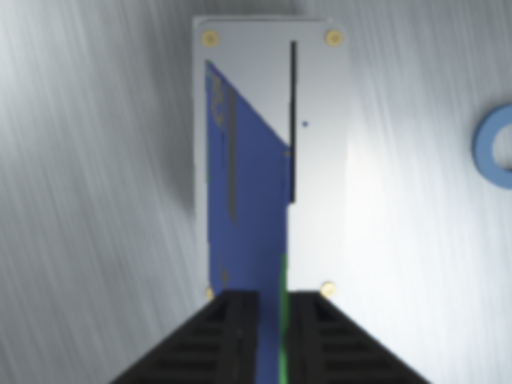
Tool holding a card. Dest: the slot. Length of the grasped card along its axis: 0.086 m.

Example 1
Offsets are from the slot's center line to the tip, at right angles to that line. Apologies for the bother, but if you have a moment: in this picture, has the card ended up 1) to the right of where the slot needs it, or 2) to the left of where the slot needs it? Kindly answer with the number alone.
2
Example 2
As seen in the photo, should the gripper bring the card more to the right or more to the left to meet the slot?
It should bring it more to the right.
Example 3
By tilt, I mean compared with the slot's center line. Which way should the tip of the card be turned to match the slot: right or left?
Right
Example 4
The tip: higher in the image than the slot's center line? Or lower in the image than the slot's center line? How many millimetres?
higher, 0.5 mm
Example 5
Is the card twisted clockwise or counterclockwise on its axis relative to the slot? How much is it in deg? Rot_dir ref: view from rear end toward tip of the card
0°
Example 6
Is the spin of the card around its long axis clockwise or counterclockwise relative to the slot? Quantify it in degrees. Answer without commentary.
0°
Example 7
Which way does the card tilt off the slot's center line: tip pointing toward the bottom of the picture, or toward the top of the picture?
up
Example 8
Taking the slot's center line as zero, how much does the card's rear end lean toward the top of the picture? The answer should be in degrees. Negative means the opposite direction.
-3
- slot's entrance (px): [293, 124]
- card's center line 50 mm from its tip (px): [240, 253]
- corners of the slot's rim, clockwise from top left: [291, 44], [296, 44], [294, 201], [290, 201]
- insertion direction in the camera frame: [-0.09, -0.17, 0.98]
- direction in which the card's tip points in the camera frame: [-0.19, -0.21, 0.96]
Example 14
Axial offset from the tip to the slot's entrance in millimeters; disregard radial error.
Can't tell exactly from nearly end-on: probably 62 to 87 mm. A side view would settle it.
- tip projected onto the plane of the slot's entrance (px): [206, 124]
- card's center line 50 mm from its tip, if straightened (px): [210, 241]
